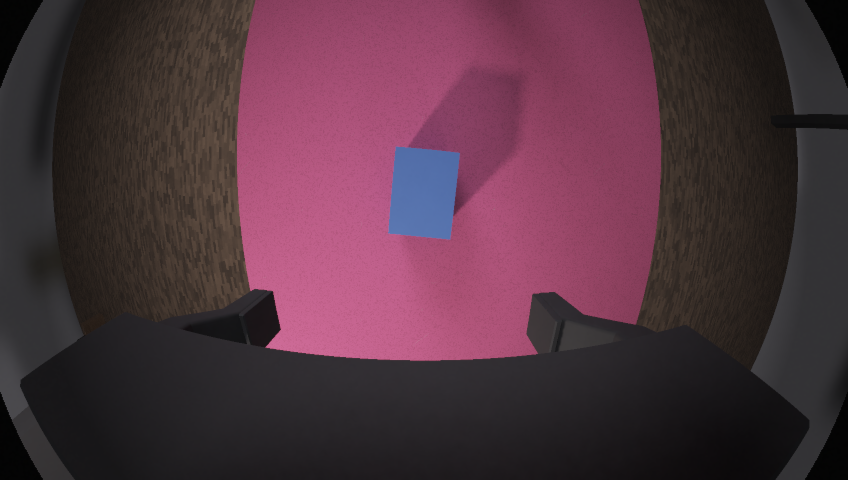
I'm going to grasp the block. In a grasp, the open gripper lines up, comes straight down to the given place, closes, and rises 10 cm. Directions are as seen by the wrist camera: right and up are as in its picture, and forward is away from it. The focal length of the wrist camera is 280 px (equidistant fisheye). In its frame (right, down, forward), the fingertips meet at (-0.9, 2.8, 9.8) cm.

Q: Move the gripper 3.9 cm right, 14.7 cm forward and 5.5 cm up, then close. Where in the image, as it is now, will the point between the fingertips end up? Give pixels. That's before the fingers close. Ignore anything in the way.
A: (458, 209)

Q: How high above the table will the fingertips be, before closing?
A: 4.1 cm

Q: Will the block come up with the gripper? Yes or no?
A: No

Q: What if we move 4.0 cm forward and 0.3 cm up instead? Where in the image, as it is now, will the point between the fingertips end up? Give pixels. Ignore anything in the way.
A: (405, 290)

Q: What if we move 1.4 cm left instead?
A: (359, 316)
